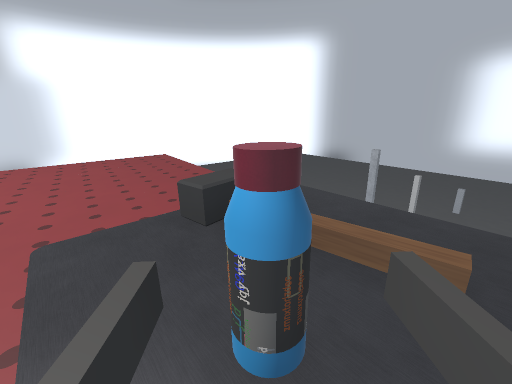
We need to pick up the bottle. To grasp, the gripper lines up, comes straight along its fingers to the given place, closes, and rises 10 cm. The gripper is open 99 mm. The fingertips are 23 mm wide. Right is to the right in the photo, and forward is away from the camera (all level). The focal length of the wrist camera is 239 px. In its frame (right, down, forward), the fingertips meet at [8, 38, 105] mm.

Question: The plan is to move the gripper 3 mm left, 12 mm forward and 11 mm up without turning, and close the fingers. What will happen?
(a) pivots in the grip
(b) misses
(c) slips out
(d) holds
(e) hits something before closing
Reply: d

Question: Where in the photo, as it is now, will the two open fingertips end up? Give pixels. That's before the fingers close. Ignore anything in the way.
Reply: [159, 246] and [368, 239]

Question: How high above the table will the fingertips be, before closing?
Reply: 57 mm

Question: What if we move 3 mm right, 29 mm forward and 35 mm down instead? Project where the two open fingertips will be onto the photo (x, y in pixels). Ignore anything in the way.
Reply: [193, 299] and [358, 292]

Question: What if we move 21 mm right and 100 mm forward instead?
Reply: [231, 202] and [348, 198]
